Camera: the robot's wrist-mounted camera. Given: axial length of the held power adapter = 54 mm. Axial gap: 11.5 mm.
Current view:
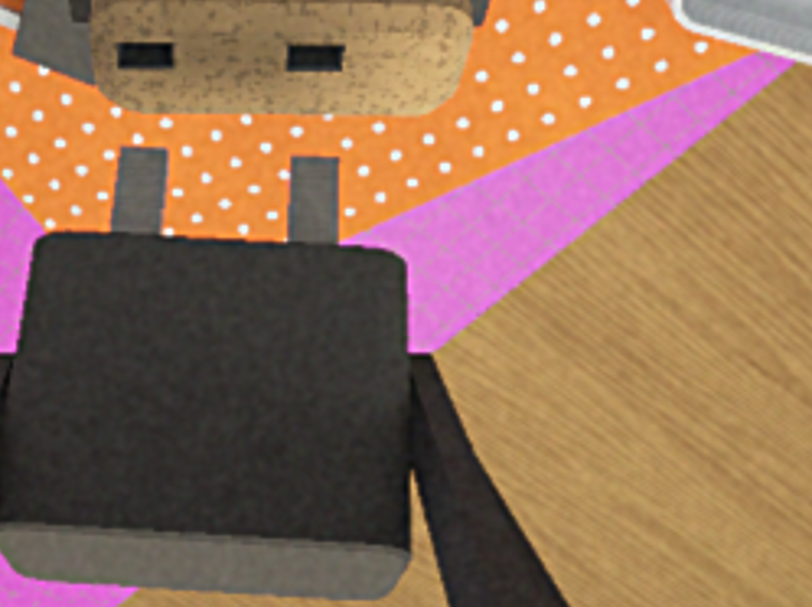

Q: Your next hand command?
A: Tilt the held power adapter's back end 3.8 deg to the right, pivoting on its leading end. Move the held power adapter 6 mm toward the viewer. Then slide it straight in.
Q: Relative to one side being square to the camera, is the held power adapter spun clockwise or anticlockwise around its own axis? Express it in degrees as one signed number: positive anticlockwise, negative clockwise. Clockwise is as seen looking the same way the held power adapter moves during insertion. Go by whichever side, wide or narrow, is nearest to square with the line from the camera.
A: 2.2
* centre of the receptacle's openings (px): (230, 57)
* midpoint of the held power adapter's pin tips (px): (229, 157)
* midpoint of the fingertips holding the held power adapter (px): (210, 374)
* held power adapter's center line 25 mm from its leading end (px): (216, 329)
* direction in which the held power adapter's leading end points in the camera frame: [0.06, -0.89, 0.45]
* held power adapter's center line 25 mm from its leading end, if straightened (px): (230, 327)
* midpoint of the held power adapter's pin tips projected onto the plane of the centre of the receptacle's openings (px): (229, 88)
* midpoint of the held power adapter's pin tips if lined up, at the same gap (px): (231, 127)
